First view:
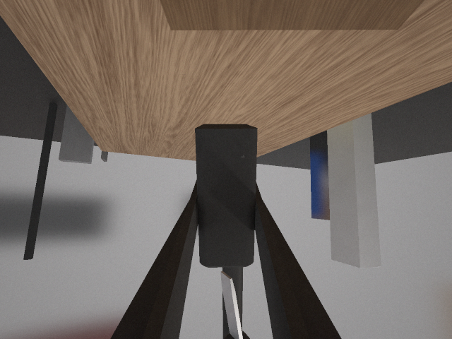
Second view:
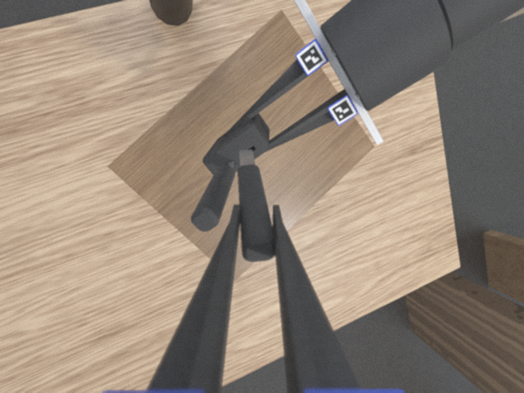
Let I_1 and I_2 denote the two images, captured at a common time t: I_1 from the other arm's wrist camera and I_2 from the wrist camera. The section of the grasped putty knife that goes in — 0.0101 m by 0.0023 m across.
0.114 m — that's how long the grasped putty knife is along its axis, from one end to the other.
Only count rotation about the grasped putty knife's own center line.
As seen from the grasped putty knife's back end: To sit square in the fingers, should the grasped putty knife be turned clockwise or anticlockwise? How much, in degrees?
Clockwise, 3.1 deg
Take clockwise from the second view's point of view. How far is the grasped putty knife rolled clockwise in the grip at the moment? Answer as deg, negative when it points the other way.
-3.1
